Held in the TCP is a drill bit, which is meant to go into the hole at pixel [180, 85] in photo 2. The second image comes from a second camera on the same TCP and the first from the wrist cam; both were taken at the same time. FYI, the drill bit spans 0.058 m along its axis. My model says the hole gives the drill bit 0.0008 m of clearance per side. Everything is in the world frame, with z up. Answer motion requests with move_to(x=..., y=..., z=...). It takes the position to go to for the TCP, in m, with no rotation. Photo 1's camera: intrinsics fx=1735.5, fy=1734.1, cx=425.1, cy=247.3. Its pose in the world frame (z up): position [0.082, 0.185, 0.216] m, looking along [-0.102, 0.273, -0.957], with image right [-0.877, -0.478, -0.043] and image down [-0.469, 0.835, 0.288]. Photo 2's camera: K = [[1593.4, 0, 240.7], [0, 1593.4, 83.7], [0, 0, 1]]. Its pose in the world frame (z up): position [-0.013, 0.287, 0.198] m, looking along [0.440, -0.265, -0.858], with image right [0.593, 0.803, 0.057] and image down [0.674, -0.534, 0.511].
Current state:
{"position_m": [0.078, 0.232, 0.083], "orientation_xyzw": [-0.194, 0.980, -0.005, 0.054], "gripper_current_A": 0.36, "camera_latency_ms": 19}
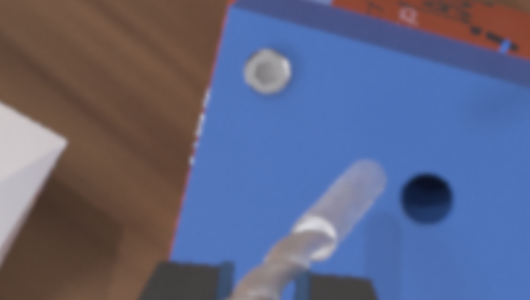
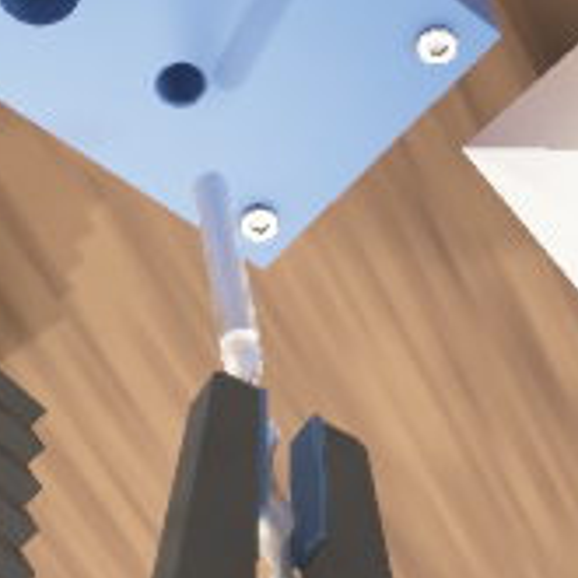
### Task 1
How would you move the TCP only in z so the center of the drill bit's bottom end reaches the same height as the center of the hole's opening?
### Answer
move_to(x=0.078, y=0.232, z=0.072)
